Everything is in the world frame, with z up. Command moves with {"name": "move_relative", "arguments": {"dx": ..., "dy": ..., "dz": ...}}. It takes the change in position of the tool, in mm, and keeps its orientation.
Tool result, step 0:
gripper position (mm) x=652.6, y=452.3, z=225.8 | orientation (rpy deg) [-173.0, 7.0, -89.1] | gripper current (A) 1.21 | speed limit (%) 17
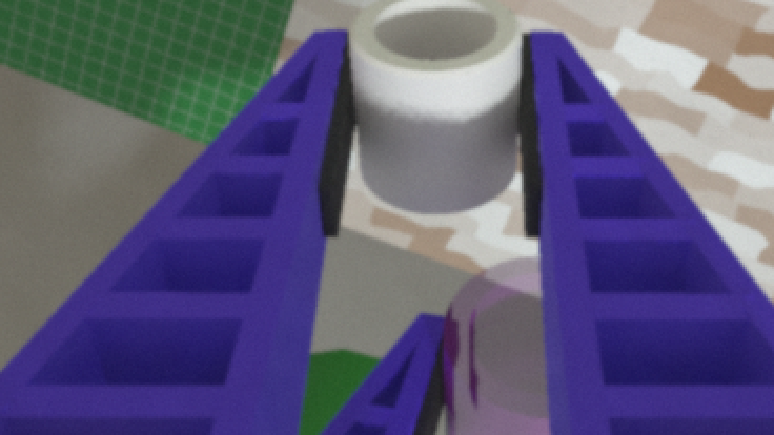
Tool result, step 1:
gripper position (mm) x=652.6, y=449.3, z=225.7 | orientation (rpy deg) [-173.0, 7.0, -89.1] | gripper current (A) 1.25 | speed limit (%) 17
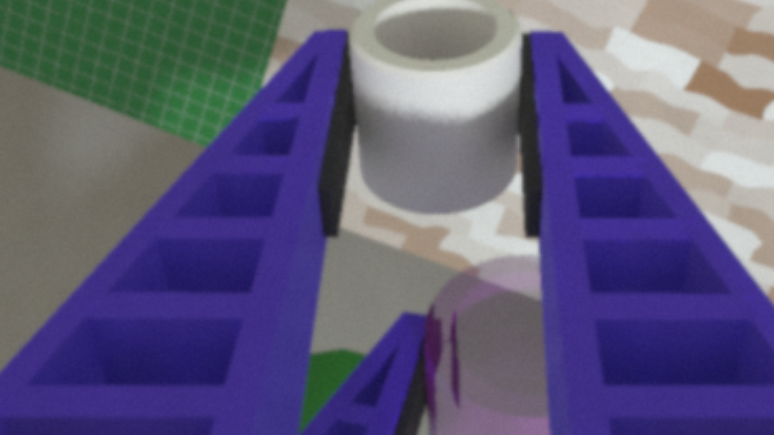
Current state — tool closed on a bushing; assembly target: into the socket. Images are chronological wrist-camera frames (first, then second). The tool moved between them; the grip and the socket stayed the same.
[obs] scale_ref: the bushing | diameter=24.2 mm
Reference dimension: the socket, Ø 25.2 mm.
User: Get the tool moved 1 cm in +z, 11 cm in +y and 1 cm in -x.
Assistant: {"name": "move_relative", "arguments": {"dx": -10.0, "dy": 110.0, "dz": 10.0}}
